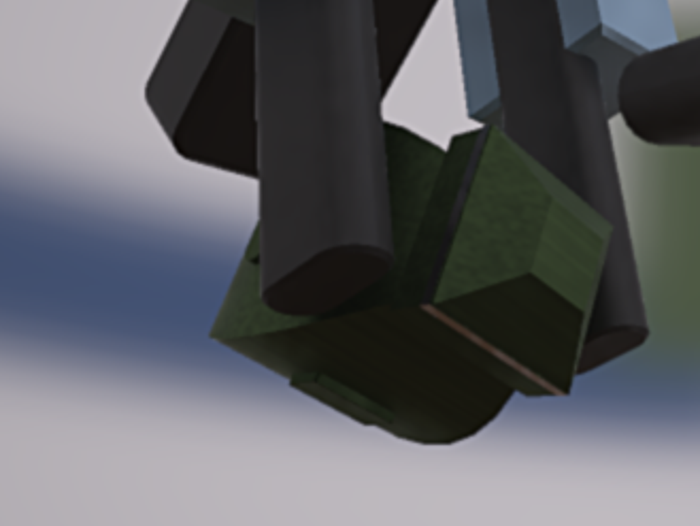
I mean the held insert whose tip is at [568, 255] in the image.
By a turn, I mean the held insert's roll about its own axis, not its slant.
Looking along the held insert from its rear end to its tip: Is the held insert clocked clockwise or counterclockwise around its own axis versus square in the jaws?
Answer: Counterclockwise
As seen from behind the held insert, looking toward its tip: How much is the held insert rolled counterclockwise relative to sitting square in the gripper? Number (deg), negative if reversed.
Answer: 15.2
